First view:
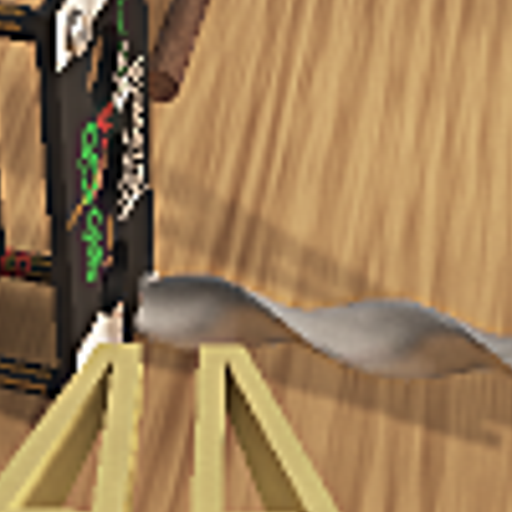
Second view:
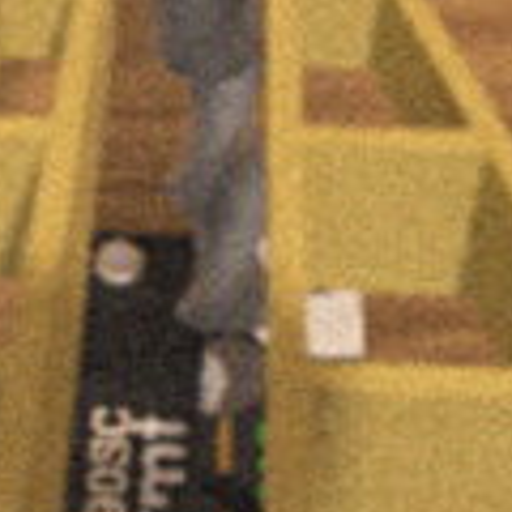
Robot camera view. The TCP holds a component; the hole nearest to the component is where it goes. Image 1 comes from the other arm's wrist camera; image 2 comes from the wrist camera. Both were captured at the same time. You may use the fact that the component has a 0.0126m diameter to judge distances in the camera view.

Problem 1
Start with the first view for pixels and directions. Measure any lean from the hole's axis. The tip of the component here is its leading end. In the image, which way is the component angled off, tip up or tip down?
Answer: Tip down
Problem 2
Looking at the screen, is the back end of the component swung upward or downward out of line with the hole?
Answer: upward
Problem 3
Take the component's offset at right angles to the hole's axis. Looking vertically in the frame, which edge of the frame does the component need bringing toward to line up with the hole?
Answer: The top edge
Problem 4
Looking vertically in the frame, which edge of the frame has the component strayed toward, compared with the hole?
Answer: The bottom edge
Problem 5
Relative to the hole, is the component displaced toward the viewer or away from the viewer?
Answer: Away from the viewer
